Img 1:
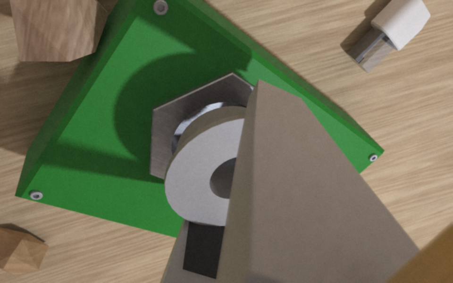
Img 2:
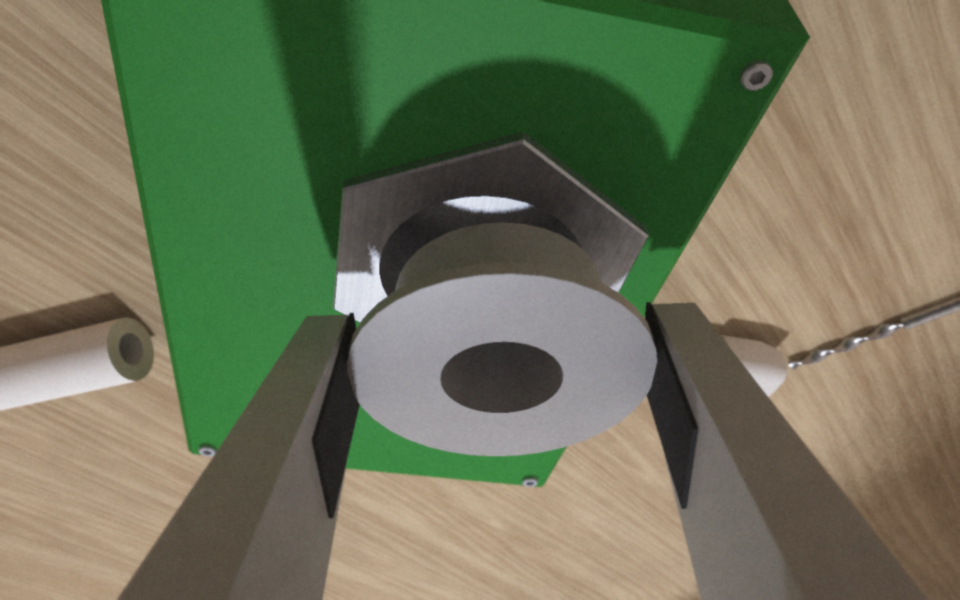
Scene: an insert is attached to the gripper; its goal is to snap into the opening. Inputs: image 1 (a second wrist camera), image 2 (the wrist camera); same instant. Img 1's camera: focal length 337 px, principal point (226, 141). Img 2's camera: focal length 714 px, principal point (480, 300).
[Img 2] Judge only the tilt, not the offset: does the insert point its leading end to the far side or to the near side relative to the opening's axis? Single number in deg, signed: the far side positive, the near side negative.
0.2

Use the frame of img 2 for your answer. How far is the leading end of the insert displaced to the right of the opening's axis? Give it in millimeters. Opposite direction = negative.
3

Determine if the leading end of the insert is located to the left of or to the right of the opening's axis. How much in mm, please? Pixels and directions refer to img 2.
right, 3 mm

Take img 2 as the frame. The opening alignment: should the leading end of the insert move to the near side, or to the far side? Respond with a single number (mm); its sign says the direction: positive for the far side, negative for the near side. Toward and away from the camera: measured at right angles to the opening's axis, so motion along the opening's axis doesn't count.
1

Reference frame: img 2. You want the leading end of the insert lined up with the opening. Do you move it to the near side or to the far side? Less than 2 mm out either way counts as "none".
none

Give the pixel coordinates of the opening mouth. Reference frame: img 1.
(218, 143)

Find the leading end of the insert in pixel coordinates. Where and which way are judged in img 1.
(224, 147)

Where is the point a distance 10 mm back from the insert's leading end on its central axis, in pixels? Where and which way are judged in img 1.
(232, 165)

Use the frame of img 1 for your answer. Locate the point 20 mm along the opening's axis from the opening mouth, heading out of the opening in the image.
(234, 180)

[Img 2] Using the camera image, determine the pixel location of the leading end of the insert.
(498, 299)

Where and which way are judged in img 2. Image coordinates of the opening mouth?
(482, 275)

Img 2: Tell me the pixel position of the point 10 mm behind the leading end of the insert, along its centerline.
(500, 347)

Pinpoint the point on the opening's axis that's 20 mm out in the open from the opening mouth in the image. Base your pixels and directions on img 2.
(483, 371)

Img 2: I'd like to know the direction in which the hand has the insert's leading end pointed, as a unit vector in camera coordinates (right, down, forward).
[-0.01, -0.75, 0.66]

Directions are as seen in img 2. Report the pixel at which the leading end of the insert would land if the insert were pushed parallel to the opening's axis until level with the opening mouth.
(498, 272)

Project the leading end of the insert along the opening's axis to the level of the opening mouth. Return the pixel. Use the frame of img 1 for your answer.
(220, 136)
